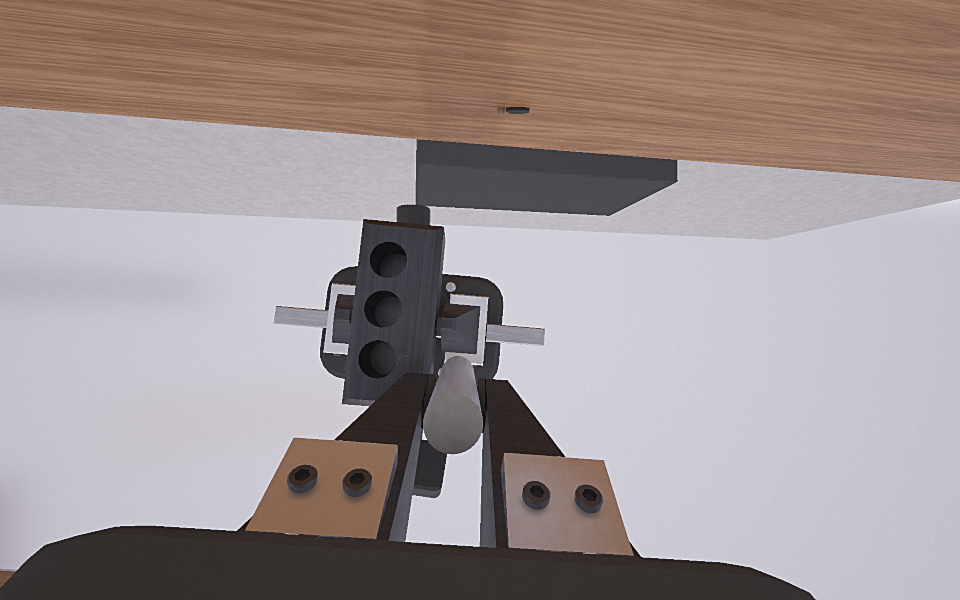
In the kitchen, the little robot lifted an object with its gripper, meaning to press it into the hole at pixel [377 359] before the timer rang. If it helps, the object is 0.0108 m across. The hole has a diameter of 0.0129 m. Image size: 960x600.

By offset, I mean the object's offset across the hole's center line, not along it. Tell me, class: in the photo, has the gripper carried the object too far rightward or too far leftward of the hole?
It has carried it too far rightward.
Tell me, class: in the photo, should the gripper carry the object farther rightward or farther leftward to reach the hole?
It should carry it farther leftward.
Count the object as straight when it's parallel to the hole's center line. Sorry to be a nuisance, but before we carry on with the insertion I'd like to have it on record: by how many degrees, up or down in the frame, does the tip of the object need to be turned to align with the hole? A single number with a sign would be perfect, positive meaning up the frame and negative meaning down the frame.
-4.7°
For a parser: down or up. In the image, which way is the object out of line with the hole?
down
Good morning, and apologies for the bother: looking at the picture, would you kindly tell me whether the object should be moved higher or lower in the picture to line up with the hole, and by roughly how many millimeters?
Higher, by 4 mm
